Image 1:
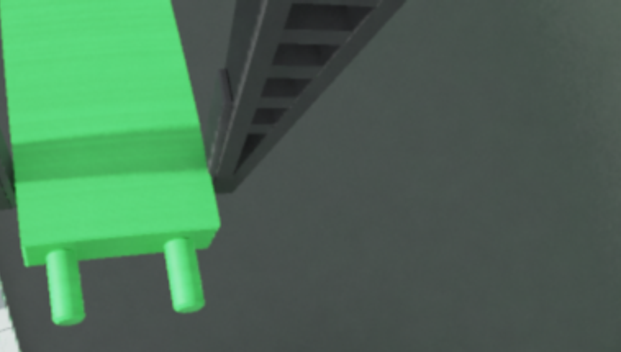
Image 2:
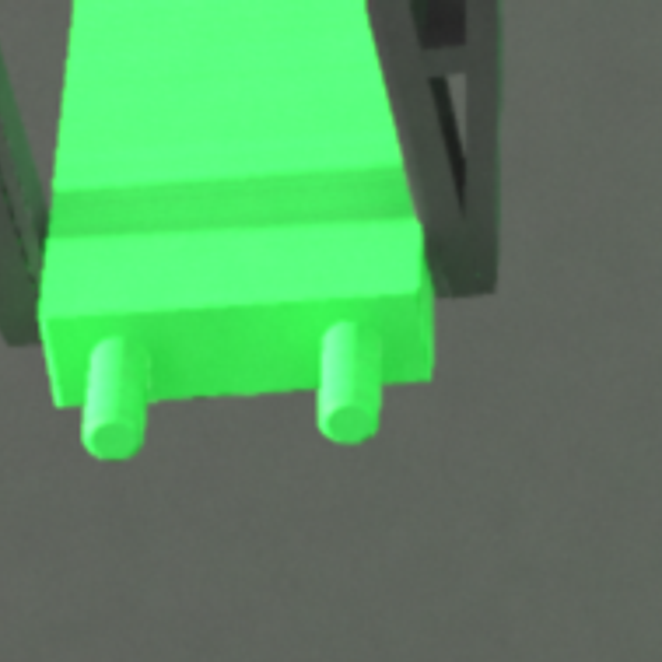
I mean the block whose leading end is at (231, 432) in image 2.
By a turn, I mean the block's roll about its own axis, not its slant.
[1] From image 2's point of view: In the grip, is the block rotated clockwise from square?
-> yes
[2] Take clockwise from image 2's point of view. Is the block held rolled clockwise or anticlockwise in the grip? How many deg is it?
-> 5 degrees clockwise
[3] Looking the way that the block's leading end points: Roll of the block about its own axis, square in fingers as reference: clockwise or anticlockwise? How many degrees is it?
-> 5 degrees anticlockwise
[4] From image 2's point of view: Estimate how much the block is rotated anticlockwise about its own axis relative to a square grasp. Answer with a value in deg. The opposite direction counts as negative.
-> -5
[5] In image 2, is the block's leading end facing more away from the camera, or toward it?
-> toward
